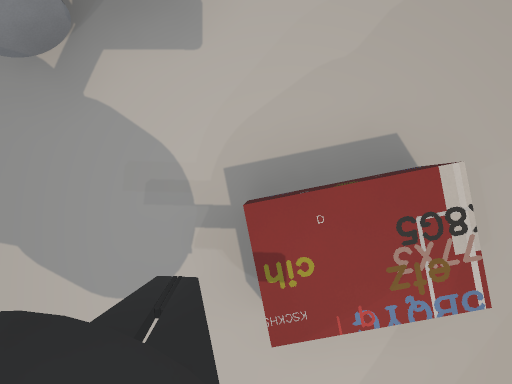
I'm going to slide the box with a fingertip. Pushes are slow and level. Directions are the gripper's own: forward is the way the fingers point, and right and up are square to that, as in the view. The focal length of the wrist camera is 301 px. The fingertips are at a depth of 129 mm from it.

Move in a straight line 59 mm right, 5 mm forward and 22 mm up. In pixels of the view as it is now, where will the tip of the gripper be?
(319, 233)

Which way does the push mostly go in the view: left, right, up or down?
right

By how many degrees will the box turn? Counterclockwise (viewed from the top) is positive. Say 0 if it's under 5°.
-9
